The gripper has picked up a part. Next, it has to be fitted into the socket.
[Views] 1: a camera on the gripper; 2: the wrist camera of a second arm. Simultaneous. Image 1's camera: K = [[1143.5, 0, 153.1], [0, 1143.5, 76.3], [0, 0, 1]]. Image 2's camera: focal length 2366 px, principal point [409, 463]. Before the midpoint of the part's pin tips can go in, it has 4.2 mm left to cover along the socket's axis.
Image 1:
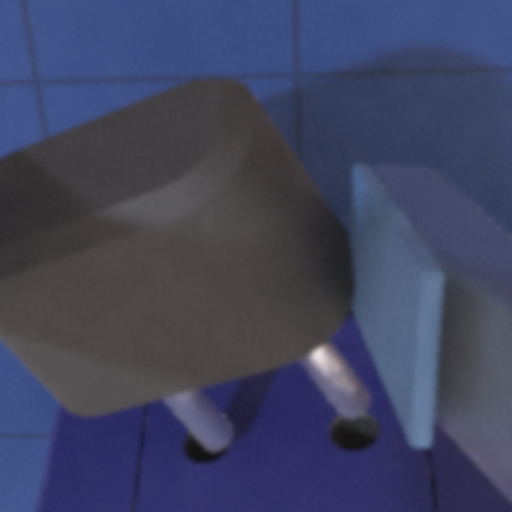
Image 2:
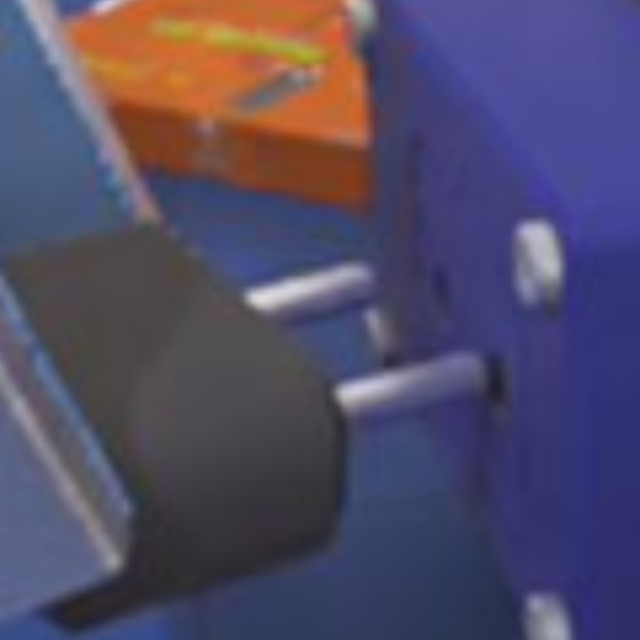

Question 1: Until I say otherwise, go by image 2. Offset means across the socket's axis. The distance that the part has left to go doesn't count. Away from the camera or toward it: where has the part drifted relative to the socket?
Away from it

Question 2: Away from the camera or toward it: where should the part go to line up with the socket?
Toward it

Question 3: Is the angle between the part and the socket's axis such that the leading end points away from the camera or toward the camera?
away

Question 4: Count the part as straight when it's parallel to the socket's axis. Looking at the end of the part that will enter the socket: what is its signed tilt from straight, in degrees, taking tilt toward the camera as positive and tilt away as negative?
-18°

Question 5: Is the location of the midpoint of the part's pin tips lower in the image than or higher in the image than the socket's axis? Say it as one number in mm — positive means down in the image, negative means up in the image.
-2.0

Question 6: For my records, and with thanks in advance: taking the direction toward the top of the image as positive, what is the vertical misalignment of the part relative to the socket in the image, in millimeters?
+2.0 mm

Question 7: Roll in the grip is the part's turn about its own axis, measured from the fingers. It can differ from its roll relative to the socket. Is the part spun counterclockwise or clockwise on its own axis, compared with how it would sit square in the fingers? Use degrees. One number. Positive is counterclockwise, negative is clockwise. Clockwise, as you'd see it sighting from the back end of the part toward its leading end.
-9

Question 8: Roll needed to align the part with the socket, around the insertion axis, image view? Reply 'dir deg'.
ccw 5

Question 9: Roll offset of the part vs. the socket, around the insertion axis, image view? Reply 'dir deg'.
cw 5

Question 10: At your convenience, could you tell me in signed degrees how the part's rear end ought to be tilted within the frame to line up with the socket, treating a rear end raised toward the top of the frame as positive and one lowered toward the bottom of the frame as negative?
+5°
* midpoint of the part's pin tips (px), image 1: [286, 422]
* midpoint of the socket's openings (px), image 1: [279, 437]
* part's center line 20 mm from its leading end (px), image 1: [205, 323]
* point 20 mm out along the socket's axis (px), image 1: [250, 322]
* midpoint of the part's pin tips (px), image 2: [420, 327]
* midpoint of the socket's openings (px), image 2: [469, 341]
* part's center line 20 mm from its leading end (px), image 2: [235, 379]
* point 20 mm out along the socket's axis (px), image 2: [261, 376]
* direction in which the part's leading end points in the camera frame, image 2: [0.84, -0.26, 0.48]
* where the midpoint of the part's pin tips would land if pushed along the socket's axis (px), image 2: [463, 320]
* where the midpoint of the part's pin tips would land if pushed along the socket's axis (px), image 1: [292, 445]
